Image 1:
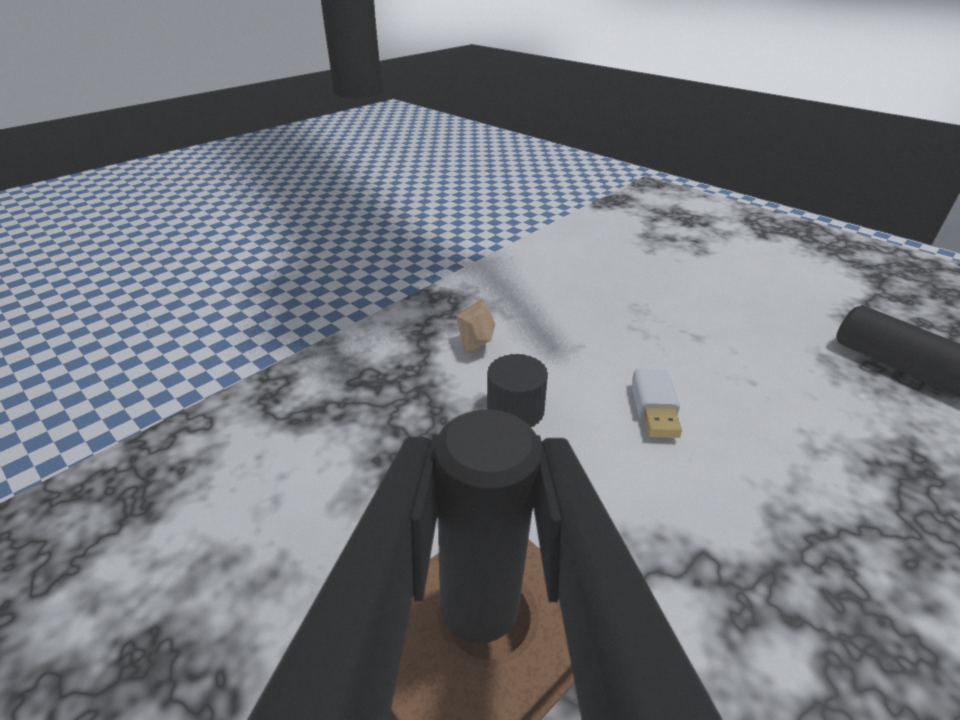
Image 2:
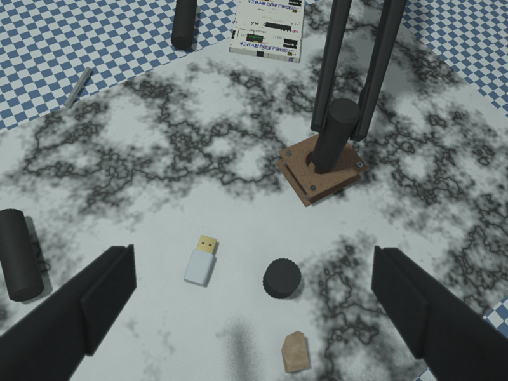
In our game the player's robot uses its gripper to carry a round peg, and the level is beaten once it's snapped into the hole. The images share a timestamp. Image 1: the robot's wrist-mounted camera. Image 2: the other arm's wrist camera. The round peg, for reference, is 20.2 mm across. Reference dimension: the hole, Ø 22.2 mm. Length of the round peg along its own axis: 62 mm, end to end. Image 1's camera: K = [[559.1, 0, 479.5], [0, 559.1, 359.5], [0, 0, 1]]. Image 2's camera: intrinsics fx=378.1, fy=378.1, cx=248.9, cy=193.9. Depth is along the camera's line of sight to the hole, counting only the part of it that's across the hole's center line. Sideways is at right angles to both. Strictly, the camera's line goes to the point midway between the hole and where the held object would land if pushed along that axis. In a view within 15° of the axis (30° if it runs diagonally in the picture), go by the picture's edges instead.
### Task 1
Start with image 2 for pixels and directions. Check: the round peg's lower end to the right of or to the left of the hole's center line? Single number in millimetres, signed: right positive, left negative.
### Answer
2.3
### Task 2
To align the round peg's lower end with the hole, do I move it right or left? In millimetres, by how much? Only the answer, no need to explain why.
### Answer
left, 2.3 mm
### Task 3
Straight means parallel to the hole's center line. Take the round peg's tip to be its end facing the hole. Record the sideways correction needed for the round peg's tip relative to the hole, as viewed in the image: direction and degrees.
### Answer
Left, 2°
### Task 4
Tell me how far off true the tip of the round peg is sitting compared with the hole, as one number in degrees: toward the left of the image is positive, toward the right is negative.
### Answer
-2°
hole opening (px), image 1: [488, 613]
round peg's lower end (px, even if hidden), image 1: [479, 607]
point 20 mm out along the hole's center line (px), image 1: [488, 571]
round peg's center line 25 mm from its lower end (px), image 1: [482, 552]
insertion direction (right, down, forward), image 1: [0.00, 0.79, 0.62]
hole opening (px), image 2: [319, 161]
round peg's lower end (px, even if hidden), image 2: [323, 160]
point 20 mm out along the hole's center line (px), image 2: [326, 147]
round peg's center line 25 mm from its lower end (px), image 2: [331, 142]
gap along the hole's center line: 2.7 mm
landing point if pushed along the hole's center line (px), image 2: [322, 162]
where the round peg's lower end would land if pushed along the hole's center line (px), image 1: [479, 612]
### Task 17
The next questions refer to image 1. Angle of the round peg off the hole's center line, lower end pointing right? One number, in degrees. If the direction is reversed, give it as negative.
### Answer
-2
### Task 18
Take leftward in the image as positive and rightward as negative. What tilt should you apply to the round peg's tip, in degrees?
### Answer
-2°
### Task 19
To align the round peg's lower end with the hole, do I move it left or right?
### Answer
right
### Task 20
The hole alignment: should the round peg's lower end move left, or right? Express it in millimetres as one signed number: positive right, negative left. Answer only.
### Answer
2.3
